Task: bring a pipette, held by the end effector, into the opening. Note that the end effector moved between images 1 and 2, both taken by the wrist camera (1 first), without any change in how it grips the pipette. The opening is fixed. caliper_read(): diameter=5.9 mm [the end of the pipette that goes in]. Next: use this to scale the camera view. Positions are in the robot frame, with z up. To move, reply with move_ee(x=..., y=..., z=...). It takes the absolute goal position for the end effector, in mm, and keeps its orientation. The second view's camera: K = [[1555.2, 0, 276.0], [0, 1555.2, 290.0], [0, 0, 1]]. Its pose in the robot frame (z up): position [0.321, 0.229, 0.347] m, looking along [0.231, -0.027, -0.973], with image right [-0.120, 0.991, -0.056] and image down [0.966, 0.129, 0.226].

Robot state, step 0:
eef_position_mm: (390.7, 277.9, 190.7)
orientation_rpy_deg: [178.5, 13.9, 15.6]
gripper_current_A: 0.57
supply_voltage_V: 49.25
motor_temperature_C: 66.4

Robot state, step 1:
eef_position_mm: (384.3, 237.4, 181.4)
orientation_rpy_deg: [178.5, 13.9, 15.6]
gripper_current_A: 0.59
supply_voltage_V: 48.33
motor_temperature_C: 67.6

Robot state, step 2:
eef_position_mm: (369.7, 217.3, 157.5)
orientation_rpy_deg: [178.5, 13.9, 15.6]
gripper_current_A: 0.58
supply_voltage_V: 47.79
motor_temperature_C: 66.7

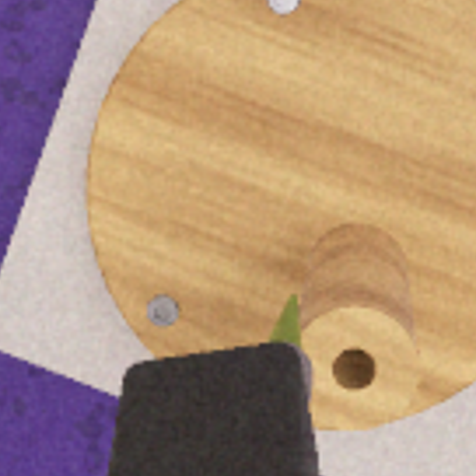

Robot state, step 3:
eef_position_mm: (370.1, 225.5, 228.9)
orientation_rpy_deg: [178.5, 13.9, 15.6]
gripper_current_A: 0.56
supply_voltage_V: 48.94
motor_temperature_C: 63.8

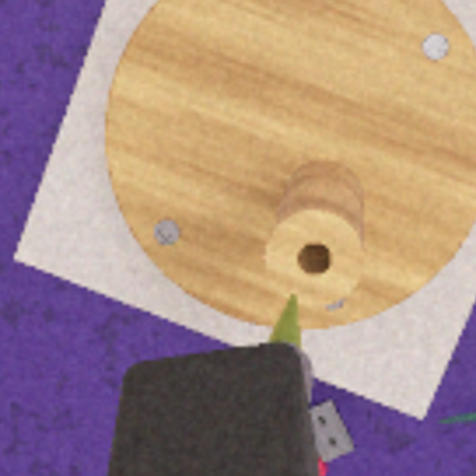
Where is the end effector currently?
(370.1, 225.5, 228.9)

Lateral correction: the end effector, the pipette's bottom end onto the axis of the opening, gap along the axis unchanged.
move_ee(x=381.4, y=227.2, z=228.9)
